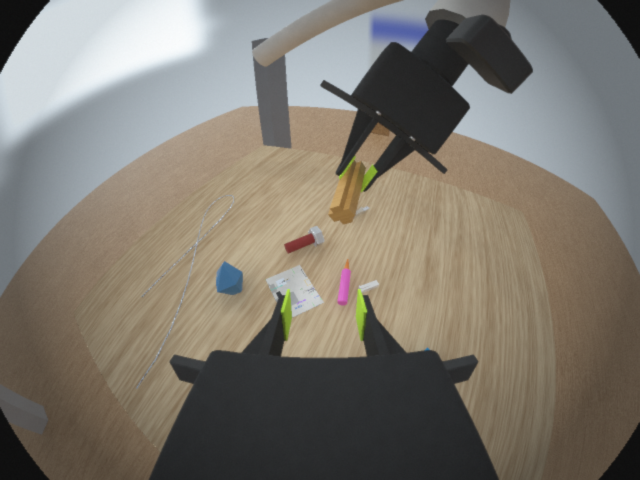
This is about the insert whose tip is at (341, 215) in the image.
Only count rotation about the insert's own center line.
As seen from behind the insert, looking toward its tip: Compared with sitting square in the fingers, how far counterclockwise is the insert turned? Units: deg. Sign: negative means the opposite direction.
26

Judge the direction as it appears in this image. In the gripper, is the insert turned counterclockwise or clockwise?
clockwise

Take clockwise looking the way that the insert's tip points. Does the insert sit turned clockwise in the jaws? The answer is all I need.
no

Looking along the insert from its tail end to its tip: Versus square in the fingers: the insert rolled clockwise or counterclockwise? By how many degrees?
counterclockwise, 26°
